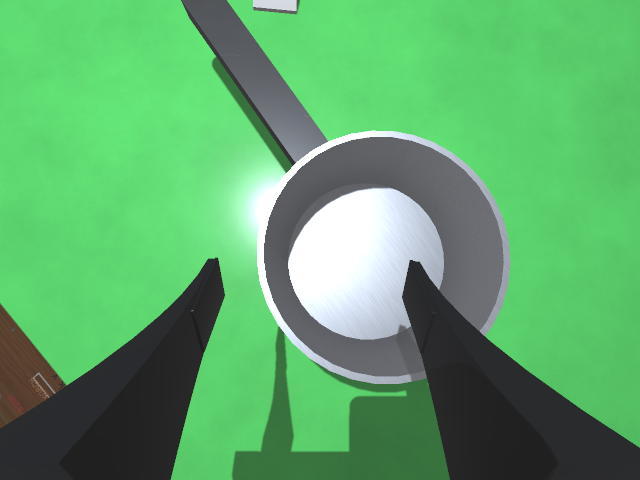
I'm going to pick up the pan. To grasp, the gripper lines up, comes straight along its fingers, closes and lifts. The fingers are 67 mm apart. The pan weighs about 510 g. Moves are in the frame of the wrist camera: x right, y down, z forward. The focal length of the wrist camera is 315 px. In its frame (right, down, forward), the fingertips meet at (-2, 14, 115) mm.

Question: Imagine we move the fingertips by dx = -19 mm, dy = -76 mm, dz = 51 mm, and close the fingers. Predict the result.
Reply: A finger hits the pan on the way in.

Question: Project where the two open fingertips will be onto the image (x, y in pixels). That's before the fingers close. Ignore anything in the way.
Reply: (215, 120) and (343, 122)
